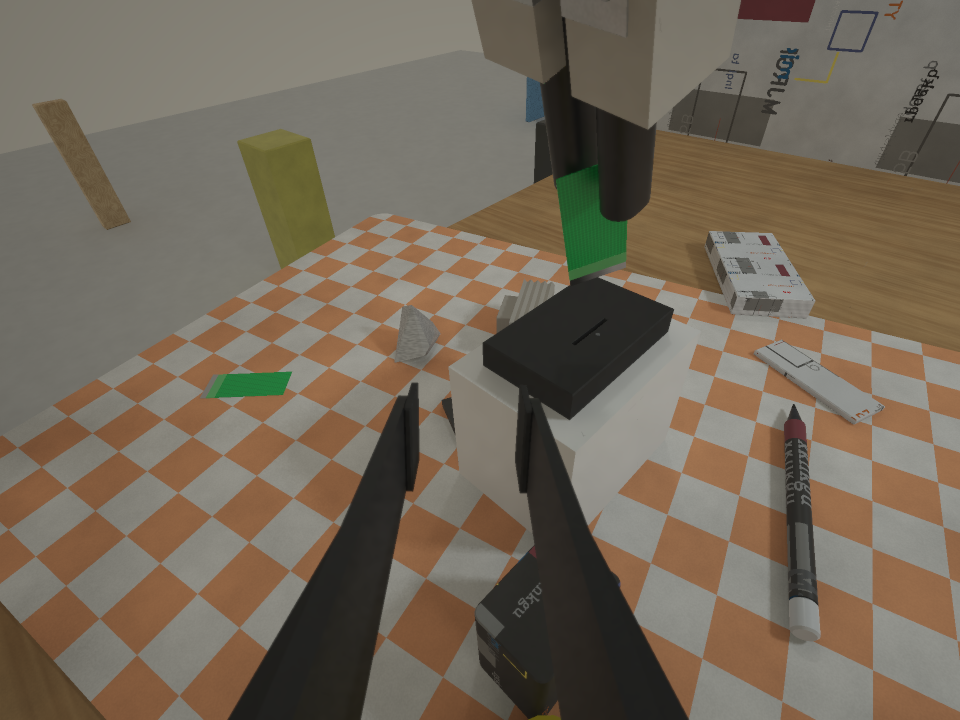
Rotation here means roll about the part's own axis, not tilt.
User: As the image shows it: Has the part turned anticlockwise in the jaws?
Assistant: no
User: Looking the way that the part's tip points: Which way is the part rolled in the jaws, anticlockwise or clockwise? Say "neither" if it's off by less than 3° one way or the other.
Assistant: clockwise
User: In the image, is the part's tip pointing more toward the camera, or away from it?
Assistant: away
